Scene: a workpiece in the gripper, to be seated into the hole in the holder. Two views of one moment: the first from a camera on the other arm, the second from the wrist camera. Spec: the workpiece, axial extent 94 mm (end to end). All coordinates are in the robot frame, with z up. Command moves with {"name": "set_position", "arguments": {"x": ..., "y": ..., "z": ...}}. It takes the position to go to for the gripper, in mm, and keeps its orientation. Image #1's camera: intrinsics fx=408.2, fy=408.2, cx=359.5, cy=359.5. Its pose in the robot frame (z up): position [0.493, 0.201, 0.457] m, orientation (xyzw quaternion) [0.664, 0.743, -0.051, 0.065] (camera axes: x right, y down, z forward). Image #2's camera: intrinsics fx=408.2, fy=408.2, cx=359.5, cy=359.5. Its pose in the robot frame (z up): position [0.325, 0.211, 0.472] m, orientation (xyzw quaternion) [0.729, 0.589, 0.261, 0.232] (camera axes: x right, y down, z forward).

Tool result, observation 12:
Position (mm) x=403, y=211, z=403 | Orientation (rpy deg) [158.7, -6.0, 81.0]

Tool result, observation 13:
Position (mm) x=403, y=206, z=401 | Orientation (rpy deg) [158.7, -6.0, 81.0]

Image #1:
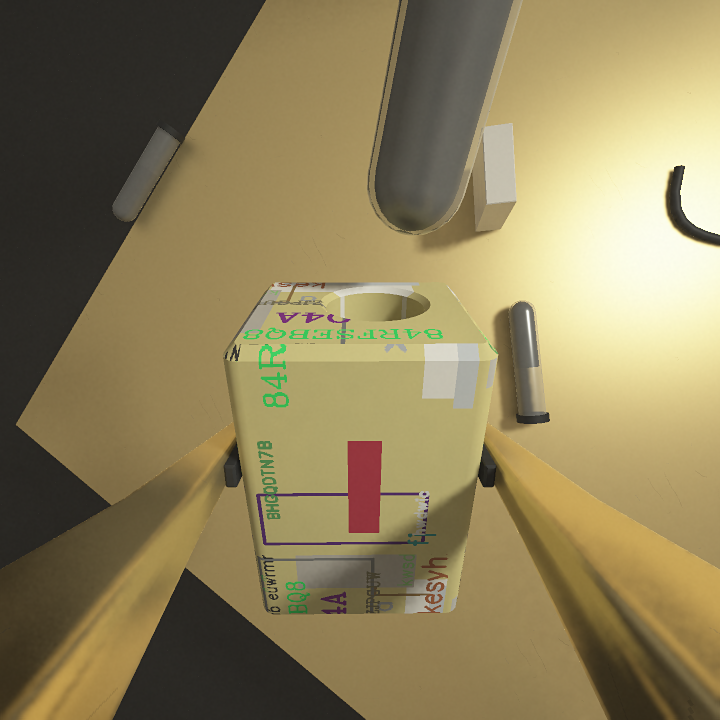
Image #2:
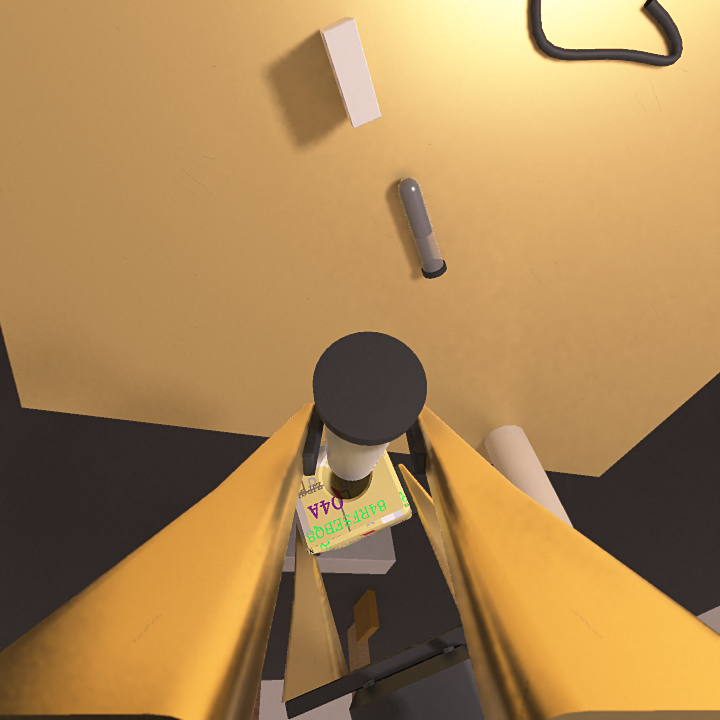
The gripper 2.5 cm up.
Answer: {"name": "set_position", "arguments": {"x": 403, "y": 206, "z": 426}}
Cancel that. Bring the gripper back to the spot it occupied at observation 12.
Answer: {"name": "set_position", "arguments": {"x": 403, "y": 211, "z": 403}}
